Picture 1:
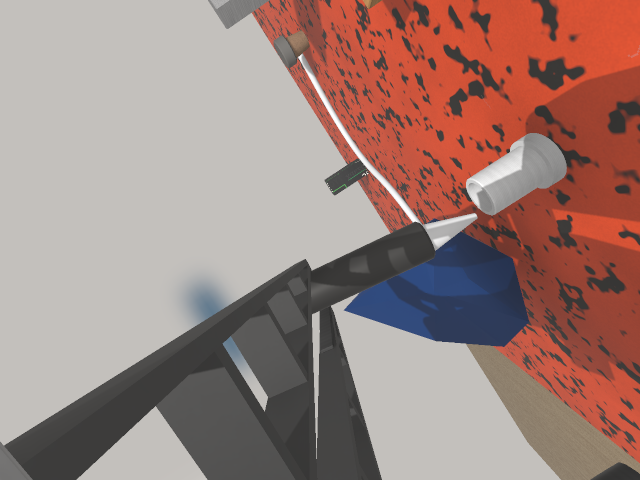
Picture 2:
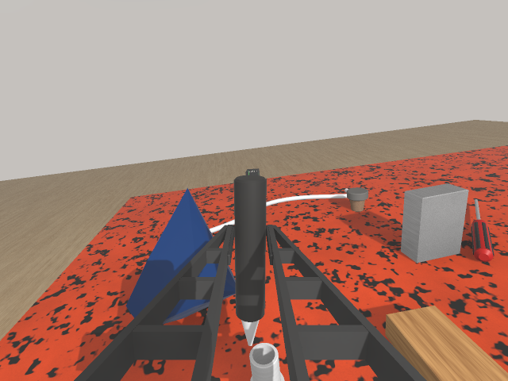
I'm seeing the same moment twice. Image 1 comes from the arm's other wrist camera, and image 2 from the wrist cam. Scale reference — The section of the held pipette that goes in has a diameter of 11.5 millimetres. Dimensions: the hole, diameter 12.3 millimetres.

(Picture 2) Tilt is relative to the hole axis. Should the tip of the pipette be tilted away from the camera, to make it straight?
Yes
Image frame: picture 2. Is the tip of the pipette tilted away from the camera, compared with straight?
No
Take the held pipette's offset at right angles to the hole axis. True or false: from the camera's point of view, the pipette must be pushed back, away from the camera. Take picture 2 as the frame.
False
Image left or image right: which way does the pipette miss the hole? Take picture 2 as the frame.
Image left
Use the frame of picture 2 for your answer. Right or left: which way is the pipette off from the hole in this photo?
It's off to the left.
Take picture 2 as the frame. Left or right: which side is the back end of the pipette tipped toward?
Right
